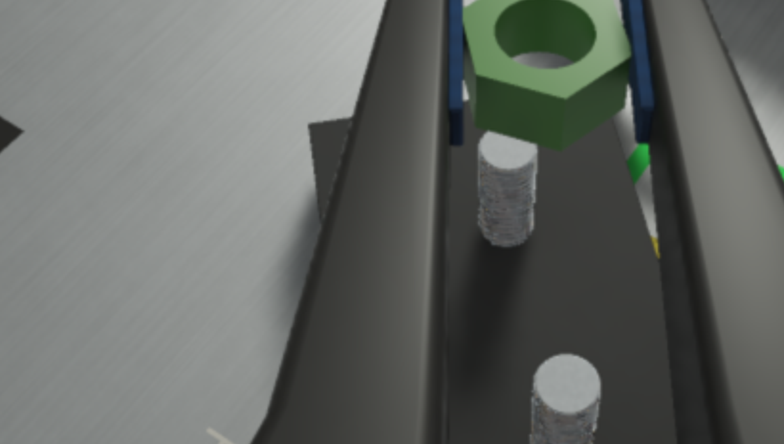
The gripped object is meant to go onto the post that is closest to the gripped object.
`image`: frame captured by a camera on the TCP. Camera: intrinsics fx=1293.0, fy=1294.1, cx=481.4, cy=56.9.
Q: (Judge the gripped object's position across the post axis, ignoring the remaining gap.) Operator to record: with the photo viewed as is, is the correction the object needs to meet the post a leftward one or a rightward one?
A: Rightward

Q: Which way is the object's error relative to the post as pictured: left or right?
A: Left

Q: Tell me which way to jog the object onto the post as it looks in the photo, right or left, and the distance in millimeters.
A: Right, 4.8 millimeters
